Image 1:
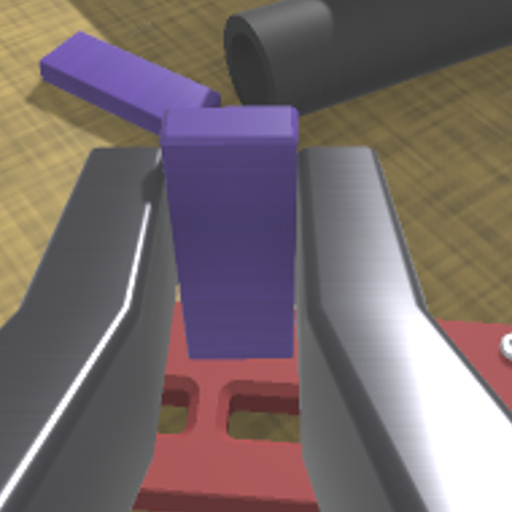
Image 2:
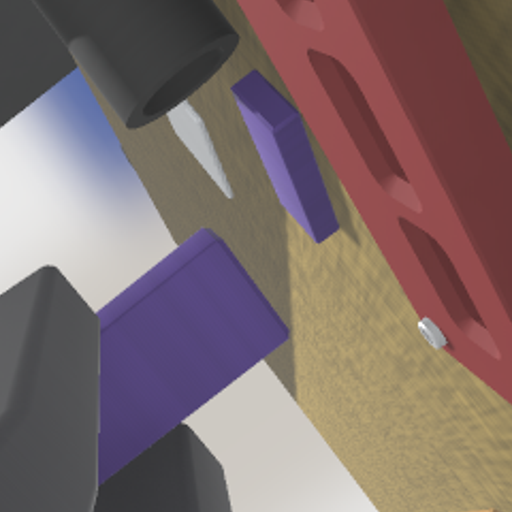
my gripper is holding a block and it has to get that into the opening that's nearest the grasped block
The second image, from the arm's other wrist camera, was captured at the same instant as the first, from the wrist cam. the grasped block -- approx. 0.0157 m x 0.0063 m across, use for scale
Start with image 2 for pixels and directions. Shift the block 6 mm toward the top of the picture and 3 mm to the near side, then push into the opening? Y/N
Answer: No. Twist the block 4.1° clockwise, as seen from its back end. Then make that move, and push it straight in.

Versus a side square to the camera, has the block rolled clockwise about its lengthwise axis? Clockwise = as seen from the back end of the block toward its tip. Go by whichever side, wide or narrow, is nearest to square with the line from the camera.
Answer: Yes
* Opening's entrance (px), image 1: (280, 413)
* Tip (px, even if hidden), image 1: (241, 343)
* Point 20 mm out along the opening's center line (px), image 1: (284, 344)
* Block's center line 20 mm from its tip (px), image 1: (236, 259)
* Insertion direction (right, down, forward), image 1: [-0.02, 0.69, 0.72]
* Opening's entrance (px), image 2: (364, 132)
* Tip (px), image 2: (250, 280)
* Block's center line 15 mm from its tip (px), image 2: (149, 359)
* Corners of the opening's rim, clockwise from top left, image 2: (312, 59), (346, 73), (415, 204), (380, 183)
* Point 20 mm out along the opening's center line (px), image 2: (218, 242)
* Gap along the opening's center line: 19 mm
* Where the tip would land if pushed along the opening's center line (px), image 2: (388, 177)
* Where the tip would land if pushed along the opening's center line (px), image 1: (241, 410)

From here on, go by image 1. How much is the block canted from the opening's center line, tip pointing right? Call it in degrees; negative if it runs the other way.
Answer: 1.5

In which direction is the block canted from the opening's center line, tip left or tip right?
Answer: Right
